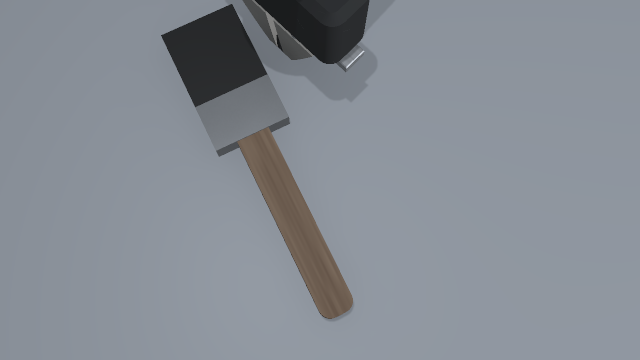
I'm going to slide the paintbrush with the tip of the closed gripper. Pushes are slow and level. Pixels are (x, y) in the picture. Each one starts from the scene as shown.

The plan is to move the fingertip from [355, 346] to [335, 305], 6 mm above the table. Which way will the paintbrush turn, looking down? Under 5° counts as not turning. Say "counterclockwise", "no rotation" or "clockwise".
no rotation

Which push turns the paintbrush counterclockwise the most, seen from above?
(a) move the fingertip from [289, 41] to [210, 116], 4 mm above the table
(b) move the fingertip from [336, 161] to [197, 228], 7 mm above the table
(a)
